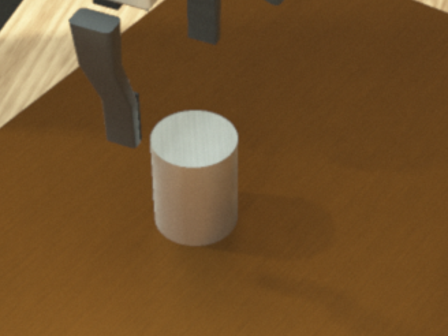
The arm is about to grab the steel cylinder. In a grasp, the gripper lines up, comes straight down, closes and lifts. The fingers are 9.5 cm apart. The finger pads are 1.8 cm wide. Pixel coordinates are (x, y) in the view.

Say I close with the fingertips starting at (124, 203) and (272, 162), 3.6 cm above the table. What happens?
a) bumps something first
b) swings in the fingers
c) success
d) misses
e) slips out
c
